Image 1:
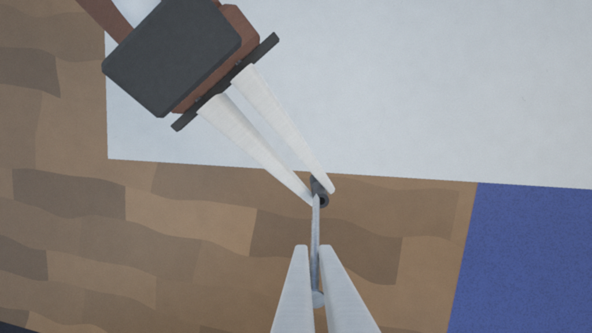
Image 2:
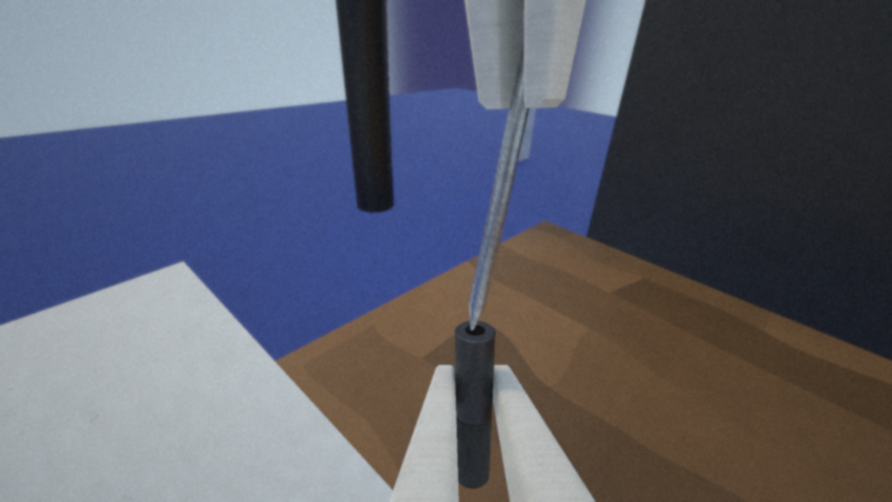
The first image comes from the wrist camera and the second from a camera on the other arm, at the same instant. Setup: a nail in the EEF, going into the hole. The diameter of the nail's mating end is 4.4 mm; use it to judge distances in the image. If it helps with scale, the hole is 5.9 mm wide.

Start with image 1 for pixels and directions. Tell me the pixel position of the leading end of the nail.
(316, 194)
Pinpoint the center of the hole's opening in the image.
(321, 201)
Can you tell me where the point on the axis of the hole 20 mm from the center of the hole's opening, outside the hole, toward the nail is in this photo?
(324, 213)
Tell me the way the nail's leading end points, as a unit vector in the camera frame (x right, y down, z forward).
[0.08, -0.40, 0.91]
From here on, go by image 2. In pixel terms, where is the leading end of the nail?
(471, 329)
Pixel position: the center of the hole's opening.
(475, 330)
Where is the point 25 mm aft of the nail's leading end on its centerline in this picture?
(492, 235)
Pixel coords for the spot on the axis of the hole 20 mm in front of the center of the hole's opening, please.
(476, 264)
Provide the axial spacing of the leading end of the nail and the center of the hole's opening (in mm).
5.1 mm
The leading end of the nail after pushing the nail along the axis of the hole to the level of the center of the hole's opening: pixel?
(471, 346)
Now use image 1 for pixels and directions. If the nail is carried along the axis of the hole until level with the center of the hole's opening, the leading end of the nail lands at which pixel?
(315, 191)
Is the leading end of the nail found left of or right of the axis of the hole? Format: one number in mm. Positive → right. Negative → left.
-2.2
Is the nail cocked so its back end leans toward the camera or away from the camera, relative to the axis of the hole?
Away
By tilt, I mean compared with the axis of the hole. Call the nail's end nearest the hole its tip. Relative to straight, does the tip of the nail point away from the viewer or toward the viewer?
toward
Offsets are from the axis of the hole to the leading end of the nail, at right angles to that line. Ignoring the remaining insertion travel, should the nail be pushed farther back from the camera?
Yes.
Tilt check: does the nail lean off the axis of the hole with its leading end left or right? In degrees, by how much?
Right, 7°
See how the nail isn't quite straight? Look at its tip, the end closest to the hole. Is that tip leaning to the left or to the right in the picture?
Right
